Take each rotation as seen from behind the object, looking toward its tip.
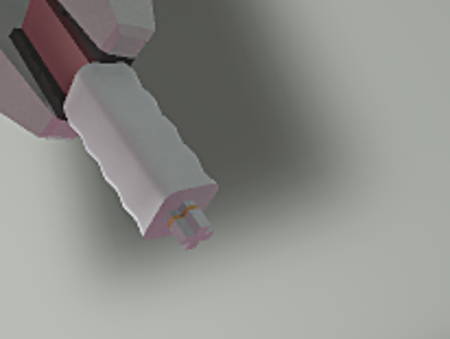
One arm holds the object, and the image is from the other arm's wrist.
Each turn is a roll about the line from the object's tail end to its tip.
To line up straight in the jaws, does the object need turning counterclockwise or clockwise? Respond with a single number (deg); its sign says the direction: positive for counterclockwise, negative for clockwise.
+16.3
